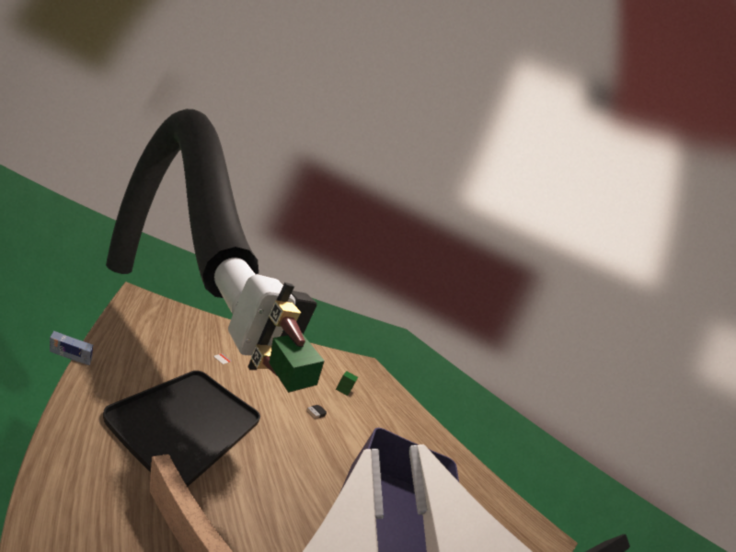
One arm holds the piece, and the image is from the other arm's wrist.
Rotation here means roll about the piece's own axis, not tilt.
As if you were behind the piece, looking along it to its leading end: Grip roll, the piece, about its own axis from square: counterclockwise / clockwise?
clockwise

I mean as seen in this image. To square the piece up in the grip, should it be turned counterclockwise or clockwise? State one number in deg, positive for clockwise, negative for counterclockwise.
15
